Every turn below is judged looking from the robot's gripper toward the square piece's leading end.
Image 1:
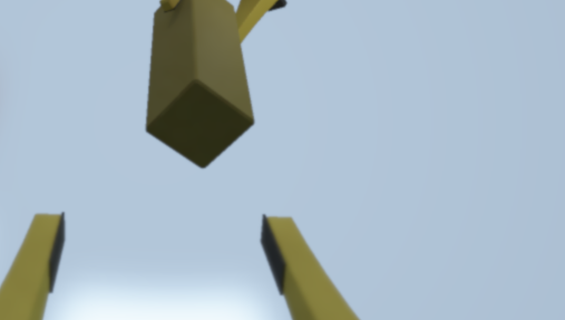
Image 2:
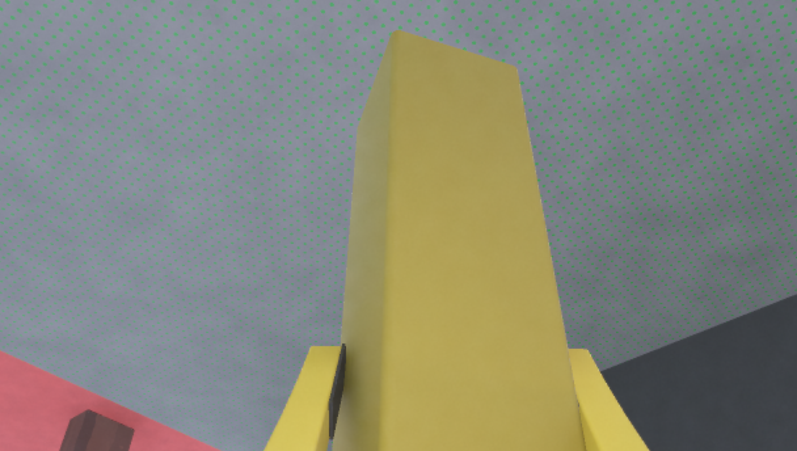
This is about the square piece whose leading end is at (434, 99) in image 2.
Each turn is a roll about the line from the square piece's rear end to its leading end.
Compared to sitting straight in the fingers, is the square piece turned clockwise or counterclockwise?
clockwise
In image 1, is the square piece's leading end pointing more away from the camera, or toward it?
toward
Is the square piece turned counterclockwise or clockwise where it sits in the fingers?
clockwise
